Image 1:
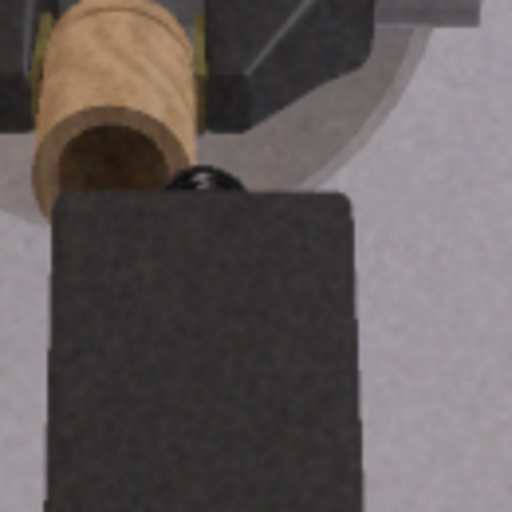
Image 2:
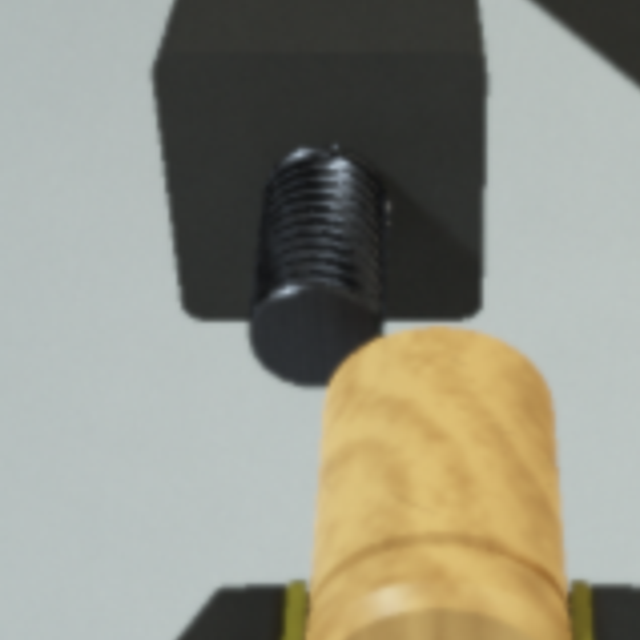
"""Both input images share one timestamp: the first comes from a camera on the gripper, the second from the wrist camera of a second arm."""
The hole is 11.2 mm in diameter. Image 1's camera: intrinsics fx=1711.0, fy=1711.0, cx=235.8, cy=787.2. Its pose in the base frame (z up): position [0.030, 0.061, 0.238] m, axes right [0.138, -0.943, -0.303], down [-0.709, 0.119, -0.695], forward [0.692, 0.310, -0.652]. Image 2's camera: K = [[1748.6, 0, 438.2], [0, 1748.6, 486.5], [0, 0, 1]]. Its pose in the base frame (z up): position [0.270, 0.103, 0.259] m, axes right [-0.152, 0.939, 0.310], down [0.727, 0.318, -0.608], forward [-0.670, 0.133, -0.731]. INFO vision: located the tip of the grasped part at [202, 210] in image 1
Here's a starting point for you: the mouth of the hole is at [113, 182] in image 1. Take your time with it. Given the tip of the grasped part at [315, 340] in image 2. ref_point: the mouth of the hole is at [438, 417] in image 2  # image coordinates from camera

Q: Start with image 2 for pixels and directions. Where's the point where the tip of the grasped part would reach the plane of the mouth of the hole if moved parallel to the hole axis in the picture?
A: [309, 405]
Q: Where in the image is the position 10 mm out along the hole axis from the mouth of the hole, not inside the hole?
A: [438, 327]
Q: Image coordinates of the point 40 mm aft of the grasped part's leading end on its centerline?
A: [337, 52]
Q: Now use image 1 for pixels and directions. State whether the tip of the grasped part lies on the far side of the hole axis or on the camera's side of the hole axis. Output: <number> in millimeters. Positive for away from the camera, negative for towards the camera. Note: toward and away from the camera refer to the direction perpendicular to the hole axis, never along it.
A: -2
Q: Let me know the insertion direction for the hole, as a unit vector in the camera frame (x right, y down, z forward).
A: [-0.01, -0.76, 0.65]
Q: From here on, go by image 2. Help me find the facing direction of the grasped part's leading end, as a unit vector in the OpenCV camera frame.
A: [0.00, 0.69, -0.72]
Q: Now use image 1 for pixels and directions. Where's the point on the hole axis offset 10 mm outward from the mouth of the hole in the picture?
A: [109, 238]
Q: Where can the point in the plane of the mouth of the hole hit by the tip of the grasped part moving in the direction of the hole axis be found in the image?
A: [202, 171]
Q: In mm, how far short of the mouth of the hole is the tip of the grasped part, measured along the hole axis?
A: 7 mm
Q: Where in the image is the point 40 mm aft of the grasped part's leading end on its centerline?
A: [204, 481]
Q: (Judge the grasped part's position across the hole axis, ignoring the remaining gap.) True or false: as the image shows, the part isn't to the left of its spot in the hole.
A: True
